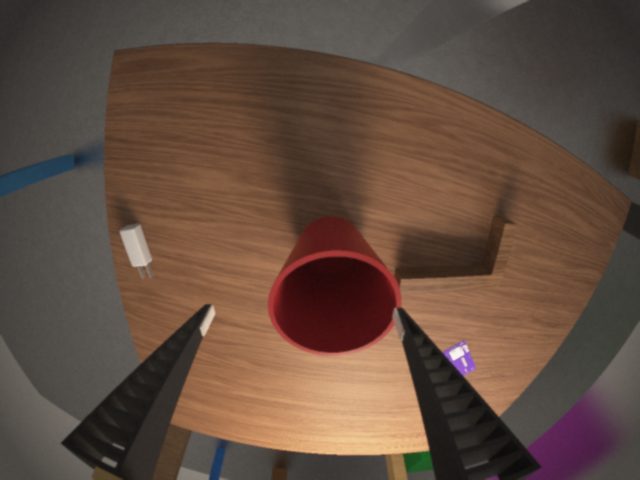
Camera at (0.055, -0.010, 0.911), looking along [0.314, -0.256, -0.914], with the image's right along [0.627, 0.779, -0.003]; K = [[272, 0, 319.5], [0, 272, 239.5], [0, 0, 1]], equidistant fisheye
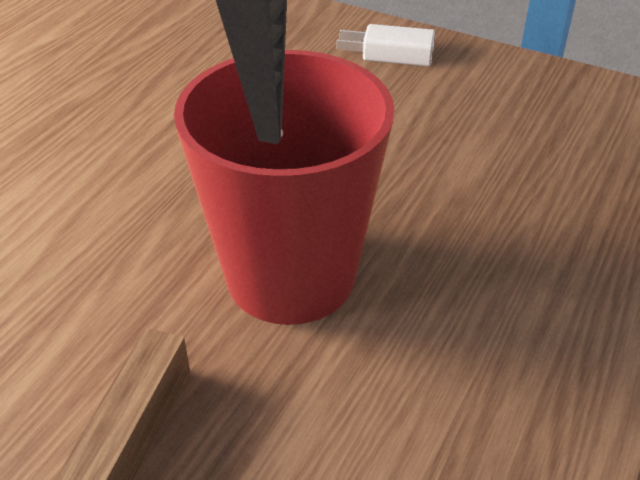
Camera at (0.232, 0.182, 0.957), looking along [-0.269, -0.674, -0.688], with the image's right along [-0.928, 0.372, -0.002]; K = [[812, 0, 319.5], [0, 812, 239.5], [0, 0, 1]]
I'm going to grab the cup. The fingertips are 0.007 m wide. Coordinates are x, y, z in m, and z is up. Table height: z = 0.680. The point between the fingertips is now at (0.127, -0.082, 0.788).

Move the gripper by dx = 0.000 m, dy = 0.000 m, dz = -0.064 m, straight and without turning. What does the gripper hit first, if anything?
The cup

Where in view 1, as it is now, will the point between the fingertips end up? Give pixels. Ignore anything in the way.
(306, 261)

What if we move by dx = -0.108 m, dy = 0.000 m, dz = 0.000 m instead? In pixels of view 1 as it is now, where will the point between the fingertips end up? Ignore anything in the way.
(165, 170)

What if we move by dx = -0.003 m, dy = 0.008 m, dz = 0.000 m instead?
(309, 303)

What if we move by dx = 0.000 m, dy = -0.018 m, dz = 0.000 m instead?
(279, 327)

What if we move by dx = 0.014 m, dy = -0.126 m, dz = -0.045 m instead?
(215, 351)

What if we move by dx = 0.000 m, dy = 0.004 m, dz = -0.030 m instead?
(309, 281)

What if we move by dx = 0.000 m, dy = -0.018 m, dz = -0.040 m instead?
(286, 290)

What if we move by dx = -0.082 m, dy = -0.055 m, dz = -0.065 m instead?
(190, 226)

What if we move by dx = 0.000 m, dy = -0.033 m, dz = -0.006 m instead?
(264, 330)
